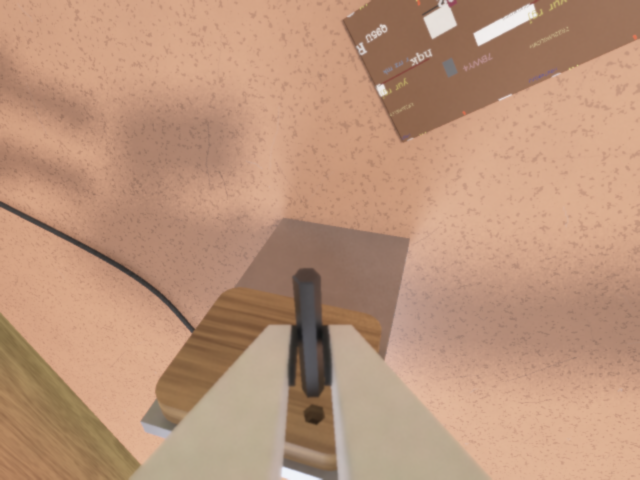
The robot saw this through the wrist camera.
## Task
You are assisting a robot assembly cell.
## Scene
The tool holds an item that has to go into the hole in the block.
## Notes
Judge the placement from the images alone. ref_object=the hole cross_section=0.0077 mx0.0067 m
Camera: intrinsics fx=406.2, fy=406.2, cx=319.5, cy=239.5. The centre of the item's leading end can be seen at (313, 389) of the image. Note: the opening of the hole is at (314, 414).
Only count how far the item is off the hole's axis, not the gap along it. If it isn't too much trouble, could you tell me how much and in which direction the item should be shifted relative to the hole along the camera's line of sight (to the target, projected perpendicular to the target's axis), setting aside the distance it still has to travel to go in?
2.6 mm toward the camera

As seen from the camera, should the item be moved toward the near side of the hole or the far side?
near

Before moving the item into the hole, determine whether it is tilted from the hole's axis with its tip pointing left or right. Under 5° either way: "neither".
neither

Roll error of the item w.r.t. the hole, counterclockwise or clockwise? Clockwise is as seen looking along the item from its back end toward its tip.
counterclockwise

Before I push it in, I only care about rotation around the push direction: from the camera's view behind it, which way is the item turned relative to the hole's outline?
Counterclockwise
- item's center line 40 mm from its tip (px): (307, 297)
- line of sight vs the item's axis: 34°
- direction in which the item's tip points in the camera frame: [0.03, 0.82, 0.58]
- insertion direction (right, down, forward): [0.00, 0.81, 0.58]

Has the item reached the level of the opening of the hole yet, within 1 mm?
no
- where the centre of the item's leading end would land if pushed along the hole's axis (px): (313, 407)
